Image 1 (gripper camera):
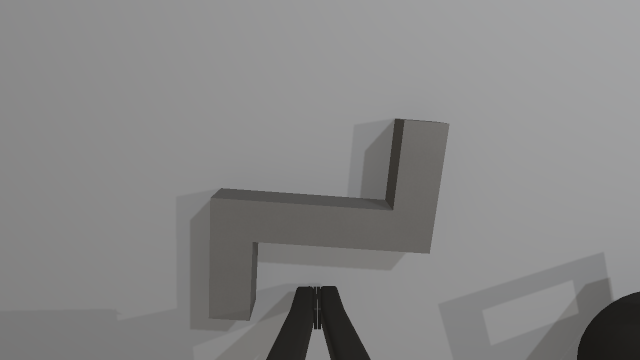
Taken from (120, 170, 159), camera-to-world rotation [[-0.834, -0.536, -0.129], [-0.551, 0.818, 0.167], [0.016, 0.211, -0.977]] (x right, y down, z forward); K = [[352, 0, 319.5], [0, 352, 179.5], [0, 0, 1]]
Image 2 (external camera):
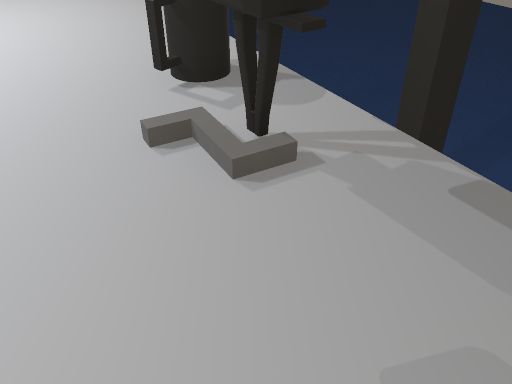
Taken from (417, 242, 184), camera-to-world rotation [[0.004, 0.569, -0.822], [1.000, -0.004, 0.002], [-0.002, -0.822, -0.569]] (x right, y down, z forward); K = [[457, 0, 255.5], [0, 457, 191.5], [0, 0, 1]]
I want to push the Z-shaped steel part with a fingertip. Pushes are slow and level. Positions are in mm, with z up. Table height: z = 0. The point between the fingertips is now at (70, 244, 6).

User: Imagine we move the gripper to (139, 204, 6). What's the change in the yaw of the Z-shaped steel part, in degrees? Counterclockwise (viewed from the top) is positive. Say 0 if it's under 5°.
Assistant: -39
